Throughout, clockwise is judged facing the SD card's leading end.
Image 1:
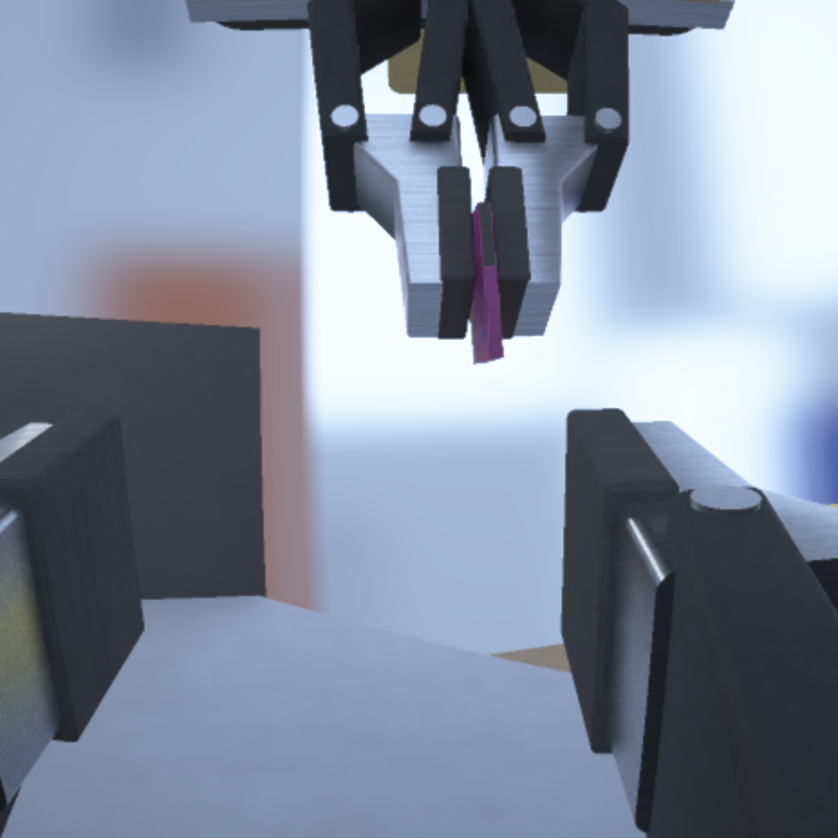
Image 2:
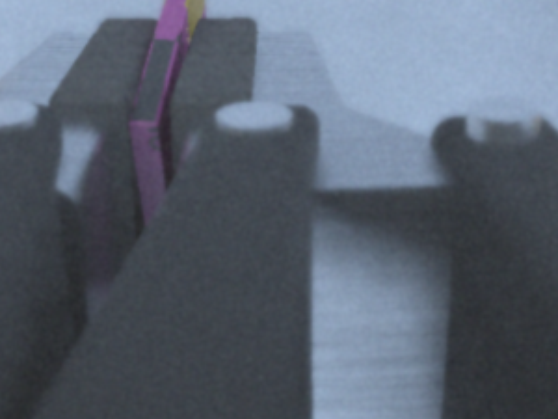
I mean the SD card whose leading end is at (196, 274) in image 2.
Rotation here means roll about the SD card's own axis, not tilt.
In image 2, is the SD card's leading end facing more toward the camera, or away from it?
away
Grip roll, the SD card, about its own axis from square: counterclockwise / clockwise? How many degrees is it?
4° counterclockwise
